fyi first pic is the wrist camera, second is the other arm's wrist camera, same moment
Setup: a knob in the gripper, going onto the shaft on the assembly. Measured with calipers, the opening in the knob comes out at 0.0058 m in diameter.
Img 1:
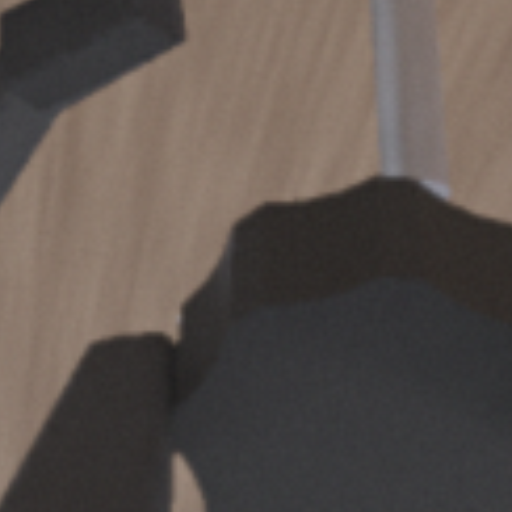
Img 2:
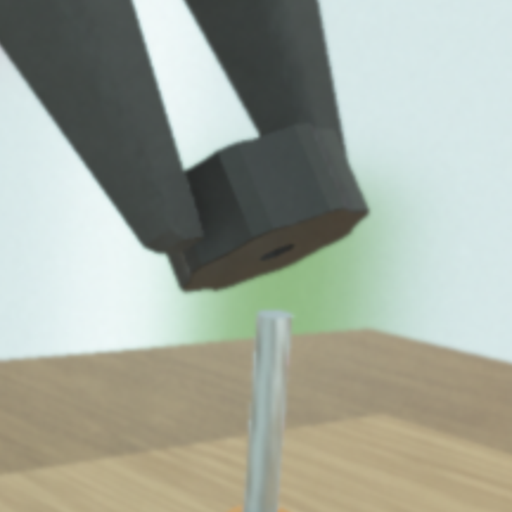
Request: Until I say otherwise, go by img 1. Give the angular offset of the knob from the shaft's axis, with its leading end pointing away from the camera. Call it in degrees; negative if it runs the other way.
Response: +33.9
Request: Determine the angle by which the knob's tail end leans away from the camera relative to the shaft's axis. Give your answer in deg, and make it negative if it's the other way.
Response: -33.9
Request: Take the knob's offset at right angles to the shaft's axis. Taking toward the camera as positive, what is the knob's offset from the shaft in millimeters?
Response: -2.9 mm
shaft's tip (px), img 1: [416, 194]
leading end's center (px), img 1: [370, 335]
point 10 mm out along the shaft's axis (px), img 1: [423, 311]
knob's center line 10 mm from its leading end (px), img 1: [374, 413]
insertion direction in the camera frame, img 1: [-0.01, -0.92, 0.39]
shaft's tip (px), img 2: [274, 314]
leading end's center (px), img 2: [276, 252]
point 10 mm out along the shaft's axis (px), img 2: [279, 251]
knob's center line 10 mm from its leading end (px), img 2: [251, 192]
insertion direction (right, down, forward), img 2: [-0.08, 0.99, 0.14]
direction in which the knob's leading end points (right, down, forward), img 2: [0.40, 0.90, -0.18]
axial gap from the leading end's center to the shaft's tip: 10.7 mm
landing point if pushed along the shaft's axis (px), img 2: [272, 321]
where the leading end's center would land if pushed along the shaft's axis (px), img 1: [363, 211]
